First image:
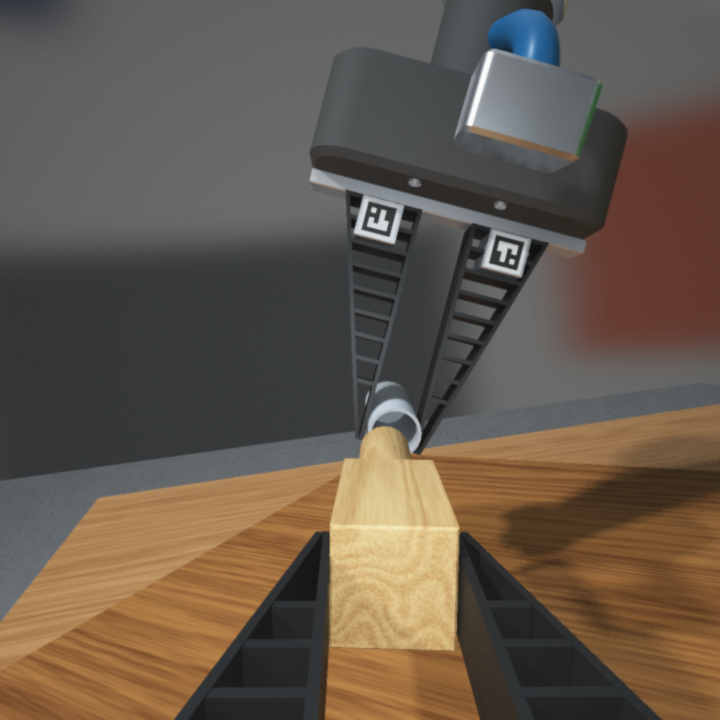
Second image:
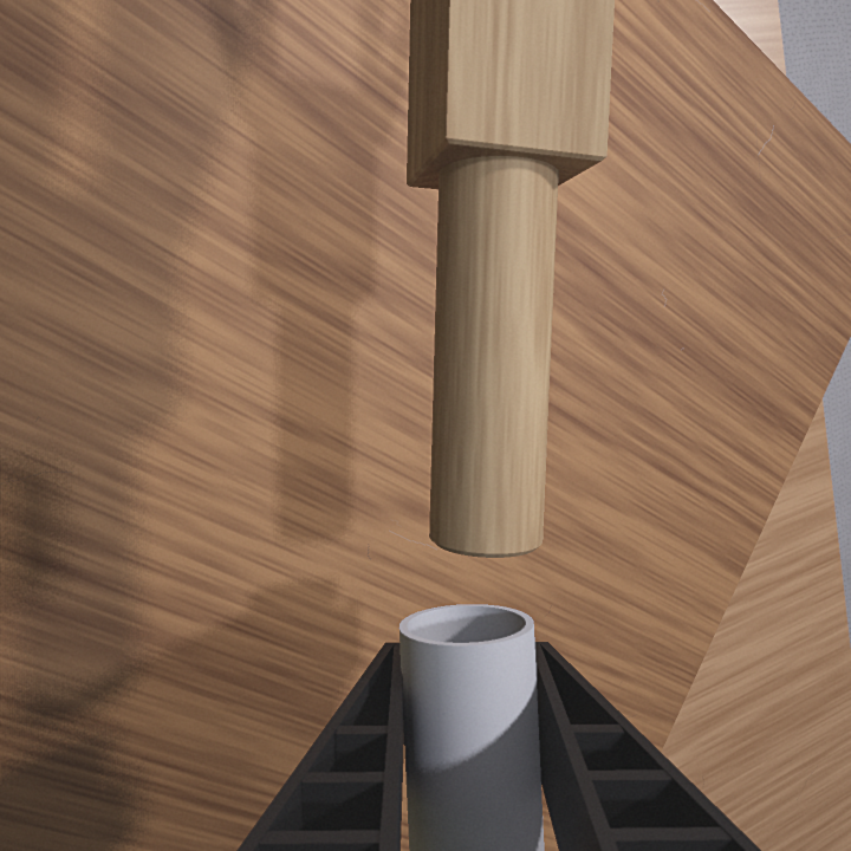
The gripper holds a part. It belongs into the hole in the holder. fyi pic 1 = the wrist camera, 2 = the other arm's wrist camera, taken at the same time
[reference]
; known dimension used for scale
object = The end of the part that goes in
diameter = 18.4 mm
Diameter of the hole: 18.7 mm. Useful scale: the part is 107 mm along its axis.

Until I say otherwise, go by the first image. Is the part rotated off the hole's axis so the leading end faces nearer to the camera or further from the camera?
further
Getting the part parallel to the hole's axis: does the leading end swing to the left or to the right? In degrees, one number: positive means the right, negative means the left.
-1.2
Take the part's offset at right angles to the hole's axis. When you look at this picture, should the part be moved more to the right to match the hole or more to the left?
right
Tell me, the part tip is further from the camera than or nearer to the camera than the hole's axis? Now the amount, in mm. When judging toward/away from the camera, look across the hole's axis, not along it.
1.4 mm further
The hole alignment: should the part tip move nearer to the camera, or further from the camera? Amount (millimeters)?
1.4 mm nearer
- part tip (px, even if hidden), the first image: [384, 450]
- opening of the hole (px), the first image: [394, 433]
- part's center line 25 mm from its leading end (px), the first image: [385, 468]
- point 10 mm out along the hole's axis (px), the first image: [396, 442]
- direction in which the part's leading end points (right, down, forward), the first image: [0.03, -0.08, 1.00]
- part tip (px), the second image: [485, 542]
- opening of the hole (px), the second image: [466, 622]
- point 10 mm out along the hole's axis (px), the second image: [463, 559]
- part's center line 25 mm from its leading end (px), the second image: [490, 389]
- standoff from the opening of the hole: 11.9 mm
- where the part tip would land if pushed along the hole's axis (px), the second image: [488, 615]
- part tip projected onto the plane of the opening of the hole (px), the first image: [383, 439]
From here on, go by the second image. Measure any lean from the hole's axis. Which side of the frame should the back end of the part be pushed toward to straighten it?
Left
